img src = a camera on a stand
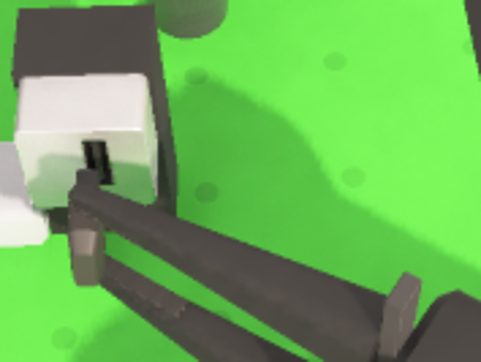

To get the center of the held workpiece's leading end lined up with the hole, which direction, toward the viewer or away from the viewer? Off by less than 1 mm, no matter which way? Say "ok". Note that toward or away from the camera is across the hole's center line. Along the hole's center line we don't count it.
toward

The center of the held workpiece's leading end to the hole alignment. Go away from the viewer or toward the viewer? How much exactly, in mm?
3.7 mm toward

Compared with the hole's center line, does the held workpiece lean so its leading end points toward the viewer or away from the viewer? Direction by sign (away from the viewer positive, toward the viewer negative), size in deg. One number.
0

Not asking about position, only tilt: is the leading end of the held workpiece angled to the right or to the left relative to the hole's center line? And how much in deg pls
0°

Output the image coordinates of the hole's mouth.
x=98, y=163

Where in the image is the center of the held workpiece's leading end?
x=89, y=191

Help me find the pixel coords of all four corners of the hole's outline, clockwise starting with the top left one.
x=81, y=140, x=105, y=139, x=114, y=185, x=91, y=185

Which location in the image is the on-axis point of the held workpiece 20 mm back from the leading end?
x=86, y=243

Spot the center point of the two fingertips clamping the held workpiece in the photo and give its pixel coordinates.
x=76, y=224

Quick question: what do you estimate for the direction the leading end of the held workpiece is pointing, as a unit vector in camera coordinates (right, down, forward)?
[-0.01, -0.79, 0.61]

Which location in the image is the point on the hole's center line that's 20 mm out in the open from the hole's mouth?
x=94, y=213

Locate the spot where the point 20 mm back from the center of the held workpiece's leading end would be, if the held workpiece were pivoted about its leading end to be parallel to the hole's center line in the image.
x=86, y=243
